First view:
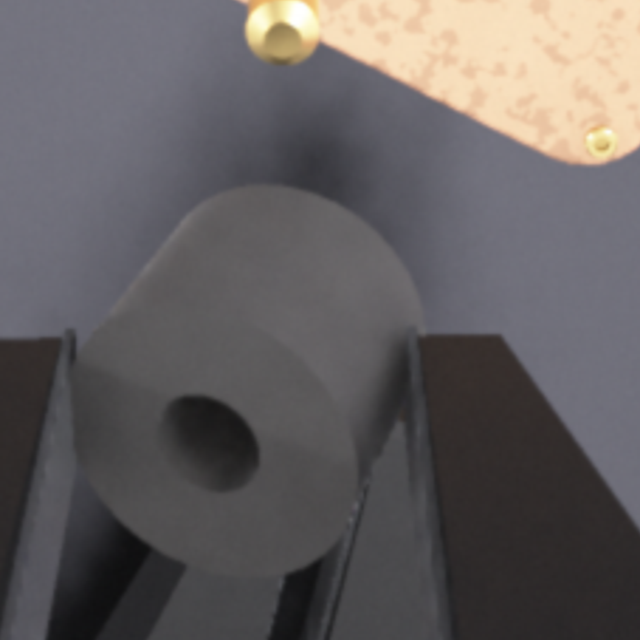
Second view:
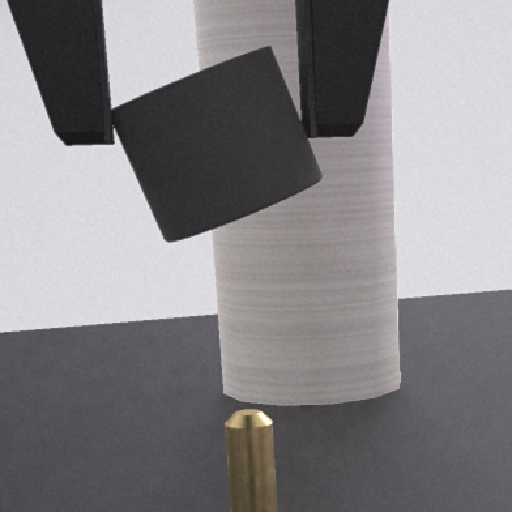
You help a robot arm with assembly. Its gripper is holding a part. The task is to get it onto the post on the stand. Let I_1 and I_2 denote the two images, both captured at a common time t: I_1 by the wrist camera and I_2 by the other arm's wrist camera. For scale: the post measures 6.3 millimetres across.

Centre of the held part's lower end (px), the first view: (291, 309)
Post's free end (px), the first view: (282, 39)
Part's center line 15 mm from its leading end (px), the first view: (213, 434)
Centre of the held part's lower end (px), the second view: (244, 210)
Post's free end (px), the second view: (247, 412)
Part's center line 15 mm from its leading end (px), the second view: (192, 87)
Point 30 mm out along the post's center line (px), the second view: (232, 178)
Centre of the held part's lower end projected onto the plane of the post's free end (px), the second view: (258, 427)
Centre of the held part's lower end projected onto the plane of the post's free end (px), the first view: (291, 133)
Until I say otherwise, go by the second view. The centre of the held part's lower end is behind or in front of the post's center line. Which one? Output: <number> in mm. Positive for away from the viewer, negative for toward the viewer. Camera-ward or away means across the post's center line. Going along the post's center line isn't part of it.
-8.9
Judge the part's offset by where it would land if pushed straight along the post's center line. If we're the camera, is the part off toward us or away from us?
toward us
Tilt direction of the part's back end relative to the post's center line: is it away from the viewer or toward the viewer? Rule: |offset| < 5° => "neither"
neither
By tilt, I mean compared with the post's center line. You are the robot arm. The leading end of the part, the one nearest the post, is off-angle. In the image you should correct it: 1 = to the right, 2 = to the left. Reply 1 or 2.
2
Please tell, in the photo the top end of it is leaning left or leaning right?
left
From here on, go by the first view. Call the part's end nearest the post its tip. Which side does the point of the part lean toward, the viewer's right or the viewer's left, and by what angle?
The viewer's right, 20°
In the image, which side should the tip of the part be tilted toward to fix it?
Left
